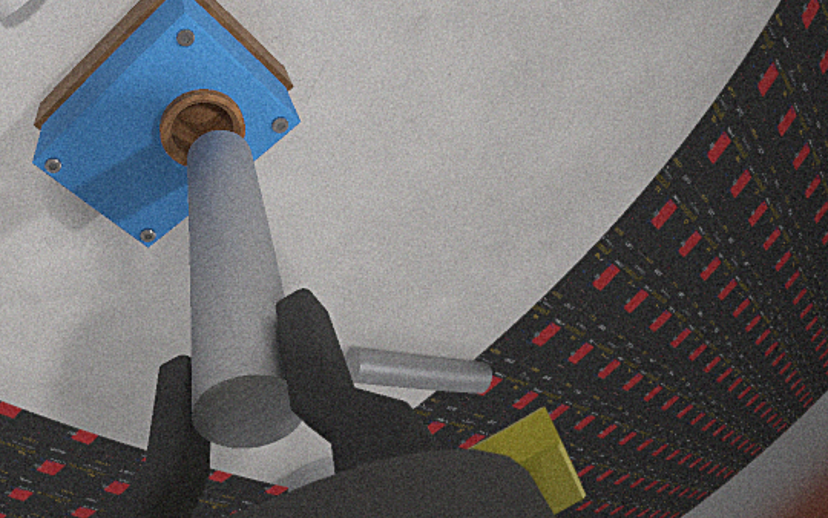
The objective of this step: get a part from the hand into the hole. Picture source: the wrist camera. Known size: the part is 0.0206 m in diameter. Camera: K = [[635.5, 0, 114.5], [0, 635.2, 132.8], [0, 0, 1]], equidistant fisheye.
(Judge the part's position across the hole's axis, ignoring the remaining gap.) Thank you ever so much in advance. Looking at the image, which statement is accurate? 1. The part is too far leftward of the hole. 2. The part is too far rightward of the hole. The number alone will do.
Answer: 2

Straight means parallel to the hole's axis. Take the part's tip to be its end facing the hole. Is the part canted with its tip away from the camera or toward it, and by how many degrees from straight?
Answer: Tip away from the camera, 6.9°

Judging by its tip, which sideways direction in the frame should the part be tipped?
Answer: Left

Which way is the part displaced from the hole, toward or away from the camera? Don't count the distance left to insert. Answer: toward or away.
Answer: away

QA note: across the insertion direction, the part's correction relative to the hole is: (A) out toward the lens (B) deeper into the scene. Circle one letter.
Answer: A
